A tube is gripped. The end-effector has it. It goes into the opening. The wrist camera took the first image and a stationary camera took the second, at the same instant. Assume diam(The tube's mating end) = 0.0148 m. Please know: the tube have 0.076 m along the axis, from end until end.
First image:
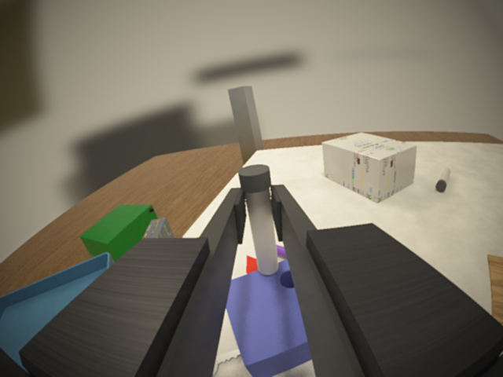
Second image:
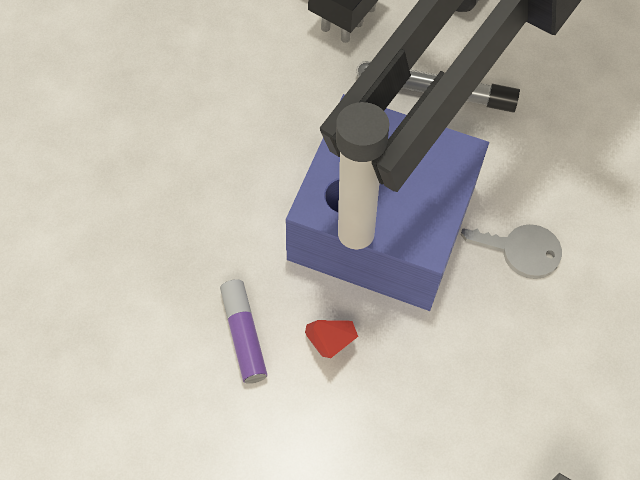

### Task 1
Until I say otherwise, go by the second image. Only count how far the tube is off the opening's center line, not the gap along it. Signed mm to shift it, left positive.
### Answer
6.1 mm
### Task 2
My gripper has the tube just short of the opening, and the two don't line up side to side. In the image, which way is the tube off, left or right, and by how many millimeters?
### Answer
Right, 6.1 mm
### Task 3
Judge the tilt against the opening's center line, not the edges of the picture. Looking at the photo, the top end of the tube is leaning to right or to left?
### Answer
left
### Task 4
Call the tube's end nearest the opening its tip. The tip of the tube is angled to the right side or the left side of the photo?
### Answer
It is angled to the right side.
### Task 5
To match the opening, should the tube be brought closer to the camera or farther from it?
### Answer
Farther
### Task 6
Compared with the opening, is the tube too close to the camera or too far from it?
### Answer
Too close
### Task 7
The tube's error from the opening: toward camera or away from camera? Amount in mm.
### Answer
Toward camera, 18.3 mm.
